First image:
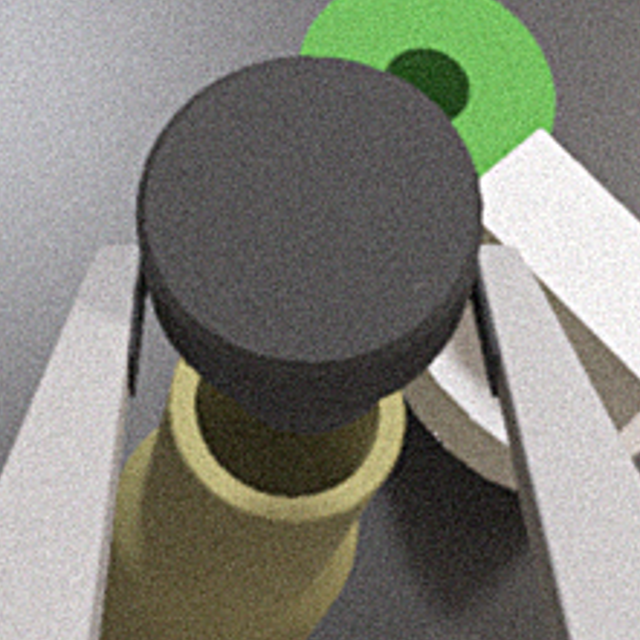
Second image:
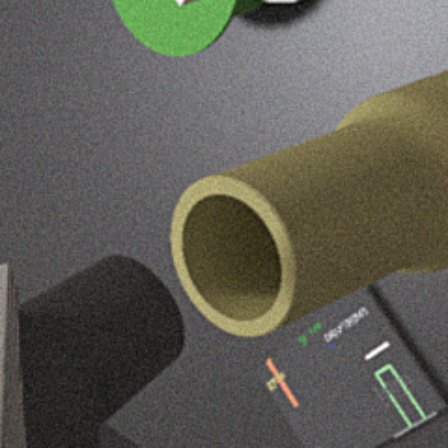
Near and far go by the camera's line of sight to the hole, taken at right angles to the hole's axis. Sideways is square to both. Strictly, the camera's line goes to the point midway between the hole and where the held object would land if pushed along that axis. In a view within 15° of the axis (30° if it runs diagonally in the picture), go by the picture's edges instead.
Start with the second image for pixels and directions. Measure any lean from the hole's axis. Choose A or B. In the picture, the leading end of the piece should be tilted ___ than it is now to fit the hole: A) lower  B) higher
A

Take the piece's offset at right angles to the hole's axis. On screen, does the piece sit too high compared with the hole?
No

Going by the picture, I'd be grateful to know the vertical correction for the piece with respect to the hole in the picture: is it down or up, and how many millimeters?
Up, 2.0 mm

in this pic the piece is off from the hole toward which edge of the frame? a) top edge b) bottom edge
b
